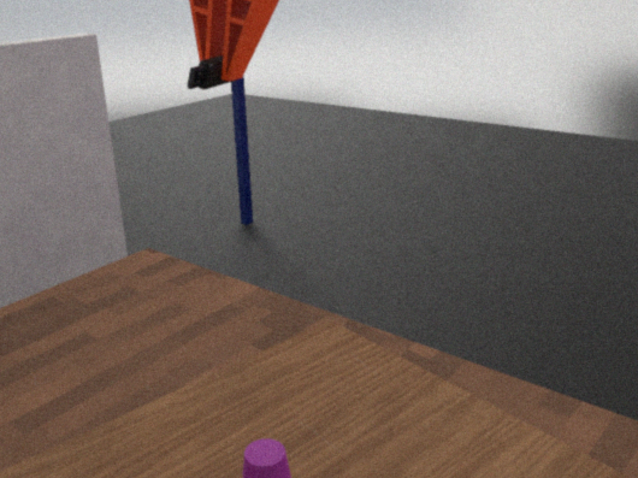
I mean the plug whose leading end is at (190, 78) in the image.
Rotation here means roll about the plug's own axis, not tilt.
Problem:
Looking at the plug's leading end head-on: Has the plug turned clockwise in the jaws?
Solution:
Yes
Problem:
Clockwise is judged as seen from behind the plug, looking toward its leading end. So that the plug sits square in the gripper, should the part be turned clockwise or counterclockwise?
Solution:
Clockwise
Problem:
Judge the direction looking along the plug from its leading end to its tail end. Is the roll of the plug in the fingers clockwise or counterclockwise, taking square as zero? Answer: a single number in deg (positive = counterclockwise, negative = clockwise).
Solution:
-6
